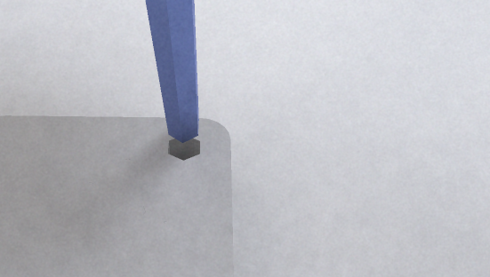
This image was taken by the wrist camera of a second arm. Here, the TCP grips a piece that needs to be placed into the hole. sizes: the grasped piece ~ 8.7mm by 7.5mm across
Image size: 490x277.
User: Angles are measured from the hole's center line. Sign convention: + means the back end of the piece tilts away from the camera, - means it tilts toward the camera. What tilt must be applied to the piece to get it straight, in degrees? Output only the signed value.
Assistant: +24
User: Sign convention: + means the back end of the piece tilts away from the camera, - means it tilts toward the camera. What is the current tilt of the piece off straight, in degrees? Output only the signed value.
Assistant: -24
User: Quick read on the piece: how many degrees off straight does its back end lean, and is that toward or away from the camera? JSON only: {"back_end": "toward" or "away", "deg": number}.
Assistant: {"back_end": "toward", "deg": 24}
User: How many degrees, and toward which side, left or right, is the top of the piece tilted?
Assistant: 2 degrees, left
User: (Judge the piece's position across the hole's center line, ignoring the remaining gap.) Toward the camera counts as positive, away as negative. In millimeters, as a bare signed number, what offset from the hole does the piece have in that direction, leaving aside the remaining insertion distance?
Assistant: -3
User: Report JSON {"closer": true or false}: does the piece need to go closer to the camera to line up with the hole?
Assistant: {"closer": true}
